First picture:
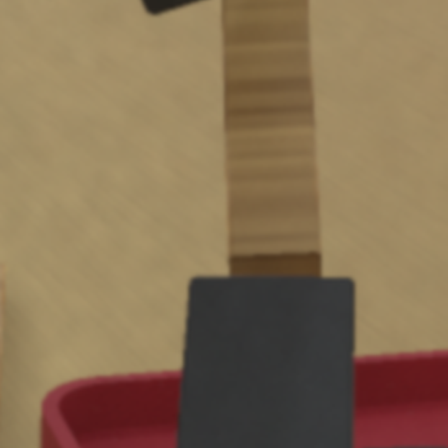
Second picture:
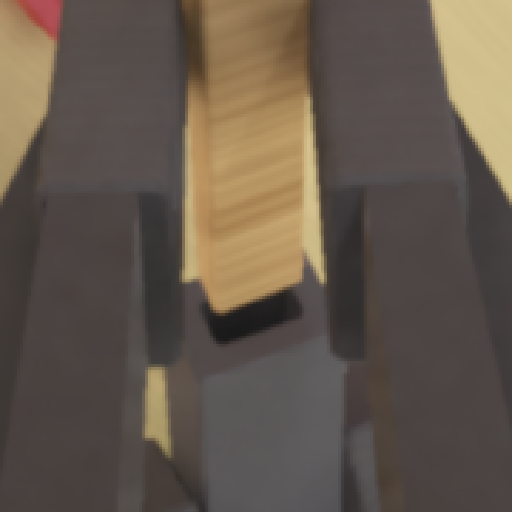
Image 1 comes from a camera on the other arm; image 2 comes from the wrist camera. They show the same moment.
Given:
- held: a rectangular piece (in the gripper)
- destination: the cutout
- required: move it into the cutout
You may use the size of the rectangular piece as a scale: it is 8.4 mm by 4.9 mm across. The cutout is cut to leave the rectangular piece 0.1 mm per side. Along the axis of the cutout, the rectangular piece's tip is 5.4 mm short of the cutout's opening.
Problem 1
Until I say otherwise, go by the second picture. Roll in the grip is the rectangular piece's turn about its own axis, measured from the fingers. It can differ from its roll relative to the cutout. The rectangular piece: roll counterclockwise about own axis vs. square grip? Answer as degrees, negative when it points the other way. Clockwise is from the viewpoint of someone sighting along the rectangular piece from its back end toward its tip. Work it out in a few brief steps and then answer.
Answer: Across its tip, its midline runs from [205, 289] to [293, 255]
Square in the fingers, that would run from [202, 273] to [297, 271]
So it's rolled about 21° counterclockwise
Answer: +21
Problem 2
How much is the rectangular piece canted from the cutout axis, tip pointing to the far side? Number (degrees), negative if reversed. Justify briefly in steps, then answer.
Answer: Tip at [249, 272]
30 mm back along its center line: [247, 99]
If it were straight, that would be at [243, 42]
The difference has a component of 53.4 px to the near side
At about 9.8 px/mm, that's 53.4 / 9.8 = 5.4 mm
Its back end leans asin(5.4 / 30) = 10° that way, so its tip points to the far side
Answer: +10
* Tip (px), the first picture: [275, 267]
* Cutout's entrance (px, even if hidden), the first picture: [273, 314]
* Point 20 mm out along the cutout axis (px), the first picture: [280, 149]
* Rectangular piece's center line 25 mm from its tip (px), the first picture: [266, 42]
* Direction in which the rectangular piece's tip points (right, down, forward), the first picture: [0.02, 0.89, -0.45]
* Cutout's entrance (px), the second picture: [251, 309]
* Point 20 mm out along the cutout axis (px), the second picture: [247, 168]
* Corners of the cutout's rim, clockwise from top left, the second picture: [195, 303], [283, 271], [306, 315], [217, 348]
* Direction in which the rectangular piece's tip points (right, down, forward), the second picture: [0.00, 0.60, 0.80]
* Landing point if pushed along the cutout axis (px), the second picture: [250, 308]
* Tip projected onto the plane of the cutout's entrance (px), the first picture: [273, 314]
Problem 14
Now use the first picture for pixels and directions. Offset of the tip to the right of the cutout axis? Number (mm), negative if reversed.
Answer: 0.0
